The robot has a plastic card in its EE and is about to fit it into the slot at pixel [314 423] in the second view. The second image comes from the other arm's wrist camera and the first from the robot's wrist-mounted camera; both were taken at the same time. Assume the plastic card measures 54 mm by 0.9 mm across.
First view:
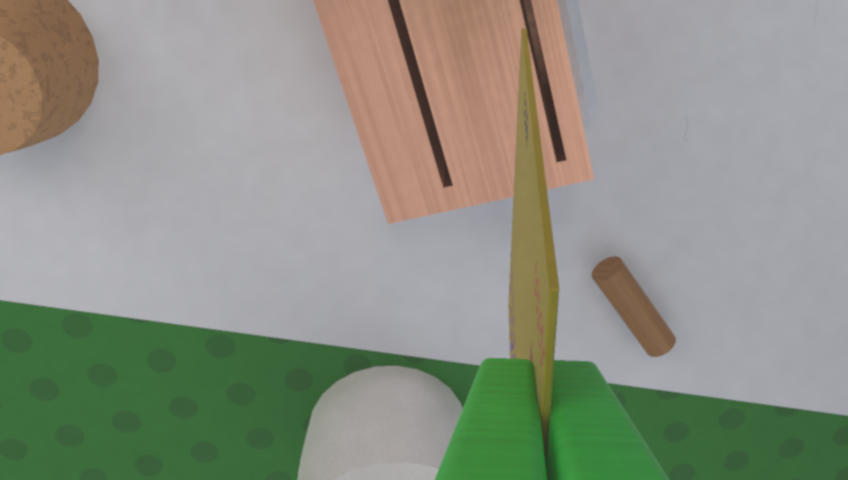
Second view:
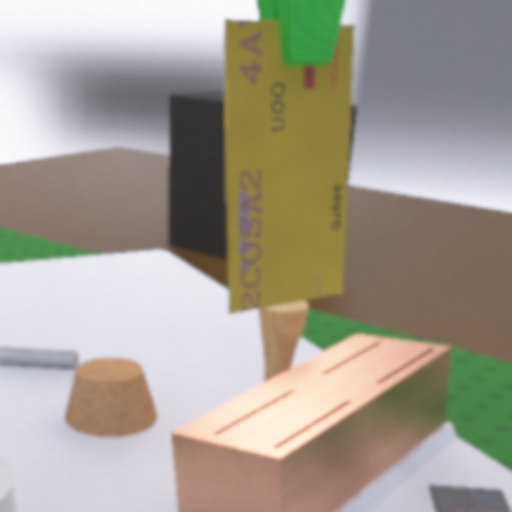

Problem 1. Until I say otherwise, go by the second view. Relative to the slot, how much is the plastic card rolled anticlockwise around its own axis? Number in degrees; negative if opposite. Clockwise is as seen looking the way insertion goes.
-15
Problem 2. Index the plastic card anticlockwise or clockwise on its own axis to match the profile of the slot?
anticlockwise
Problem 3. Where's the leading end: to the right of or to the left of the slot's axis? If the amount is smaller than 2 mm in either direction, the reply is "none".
left
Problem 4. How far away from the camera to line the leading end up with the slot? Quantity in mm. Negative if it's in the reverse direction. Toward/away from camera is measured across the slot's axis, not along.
1.2
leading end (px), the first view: [516, 177]
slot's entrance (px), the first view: [536, 49]
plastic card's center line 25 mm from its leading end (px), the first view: [520, 241]
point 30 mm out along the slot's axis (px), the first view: [544, 102]
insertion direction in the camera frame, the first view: [0.05, -0.51, 0.86]
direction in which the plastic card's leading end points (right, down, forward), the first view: [0.06, -0.46, 0.89]
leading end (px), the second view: [288, 303]
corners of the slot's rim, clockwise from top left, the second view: [271, 447], [347, 400], [352, 401], [277, 448]
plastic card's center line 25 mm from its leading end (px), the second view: [289, 229]
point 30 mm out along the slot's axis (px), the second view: [314, 346]
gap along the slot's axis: 46.4 mm
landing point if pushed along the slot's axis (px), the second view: [289, 424]
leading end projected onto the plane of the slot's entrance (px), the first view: [509, 82]
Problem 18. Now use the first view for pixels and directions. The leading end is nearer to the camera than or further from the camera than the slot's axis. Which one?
further
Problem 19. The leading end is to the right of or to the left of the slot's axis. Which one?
left
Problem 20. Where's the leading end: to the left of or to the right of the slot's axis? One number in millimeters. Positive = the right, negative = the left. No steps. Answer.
-6.7
